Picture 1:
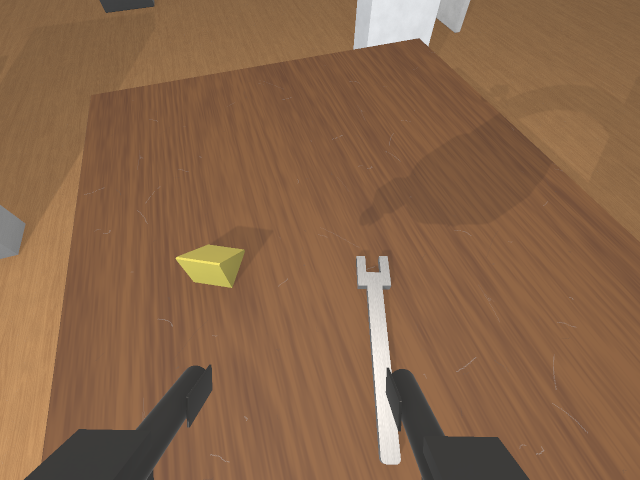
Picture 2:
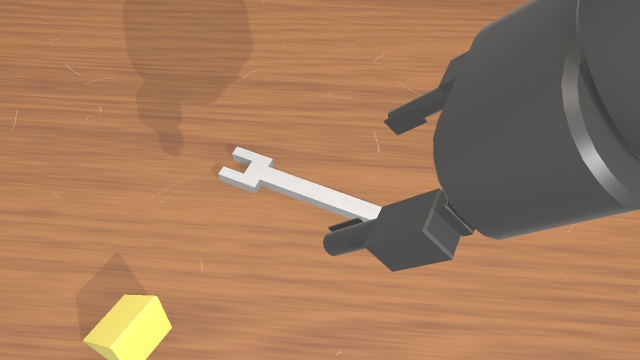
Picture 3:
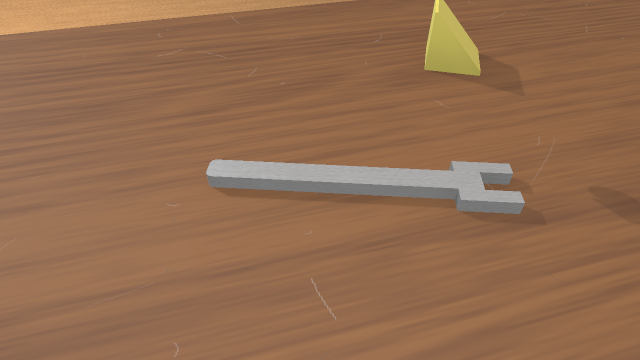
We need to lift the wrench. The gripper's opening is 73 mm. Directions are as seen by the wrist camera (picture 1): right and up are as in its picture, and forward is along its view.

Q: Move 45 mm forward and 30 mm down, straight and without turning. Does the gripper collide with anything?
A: No.
